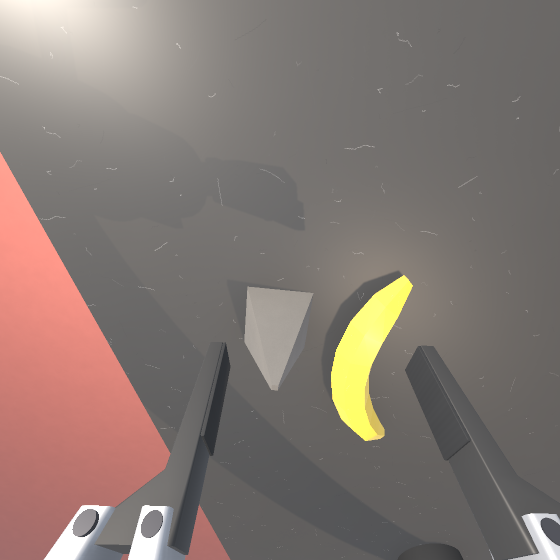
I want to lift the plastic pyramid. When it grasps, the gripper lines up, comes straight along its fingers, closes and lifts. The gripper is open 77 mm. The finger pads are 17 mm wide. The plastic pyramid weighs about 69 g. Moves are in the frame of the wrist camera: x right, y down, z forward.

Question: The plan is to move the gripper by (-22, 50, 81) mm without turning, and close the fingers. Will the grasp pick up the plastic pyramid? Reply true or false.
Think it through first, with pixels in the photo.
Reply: Open fingertips: (221, 388) and (323, 390)
Their height above the table: 40 mm
Way in: clear.
Between the pads: nothing. They close 19 mm to the side of it.
Answer: false

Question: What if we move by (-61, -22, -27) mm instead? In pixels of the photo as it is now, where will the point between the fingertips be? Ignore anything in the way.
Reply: (136, 312)

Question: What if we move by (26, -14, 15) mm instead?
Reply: (368, 318)
